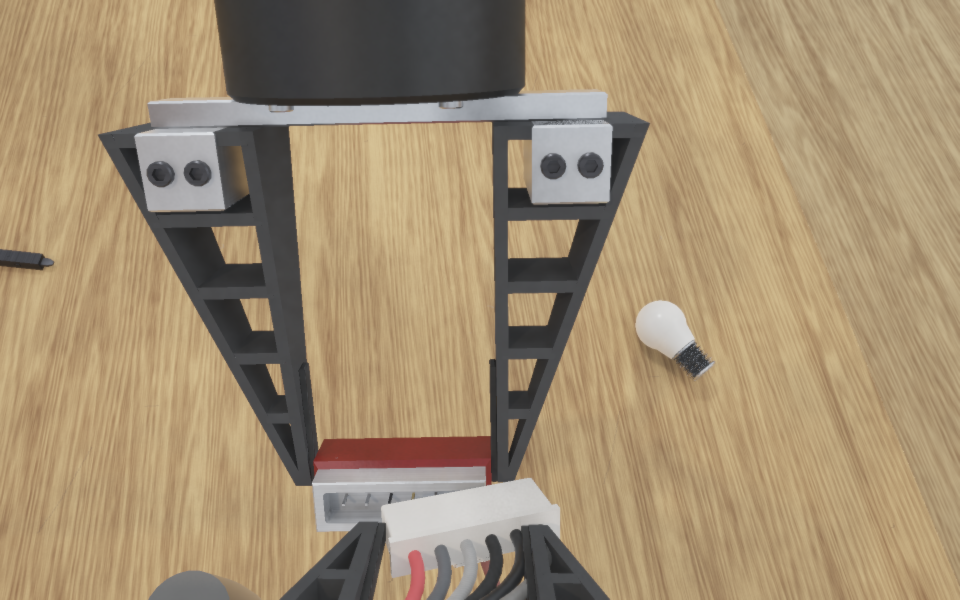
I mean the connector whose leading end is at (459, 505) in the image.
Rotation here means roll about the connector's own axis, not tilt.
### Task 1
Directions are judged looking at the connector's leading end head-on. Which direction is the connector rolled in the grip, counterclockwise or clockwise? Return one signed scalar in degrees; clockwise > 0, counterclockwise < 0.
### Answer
3
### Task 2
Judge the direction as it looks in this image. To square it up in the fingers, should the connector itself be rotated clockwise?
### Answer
yes
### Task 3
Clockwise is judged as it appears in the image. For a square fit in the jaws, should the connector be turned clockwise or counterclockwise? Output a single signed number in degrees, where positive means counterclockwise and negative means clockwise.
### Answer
-3
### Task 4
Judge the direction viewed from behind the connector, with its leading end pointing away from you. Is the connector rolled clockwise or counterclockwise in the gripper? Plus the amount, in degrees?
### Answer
counterclockwise, 3 degrees
